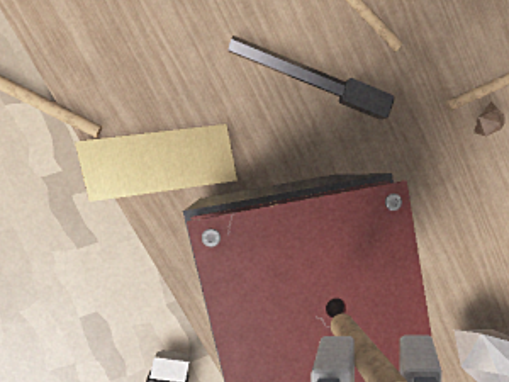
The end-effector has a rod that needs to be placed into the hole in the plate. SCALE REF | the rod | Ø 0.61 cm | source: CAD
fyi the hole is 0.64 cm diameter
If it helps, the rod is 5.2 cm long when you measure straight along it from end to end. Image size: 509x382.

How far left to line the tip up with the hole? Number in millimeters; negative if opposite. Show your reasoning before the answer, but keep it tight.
Tip at [342, 325], hole at [336, 308]
Gap along the axis ≈ 26.3 mm
Pushed straight in, it lands at [325, 303]
Its miss has a component of 10.5 px left
Scale that way ≈ 3.28 px/mm
Offset = 10.5 / 3.28 = 3.2 mm
Answer: -3.2
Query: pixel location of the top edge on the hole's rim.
[335, 298]
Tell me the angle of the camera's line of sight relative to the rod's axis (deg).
18 deg
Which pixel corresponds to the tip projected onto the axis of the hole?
[354, 330]
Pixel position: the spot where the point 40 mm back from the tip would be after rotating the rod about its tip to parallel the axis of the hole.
[381, 376]
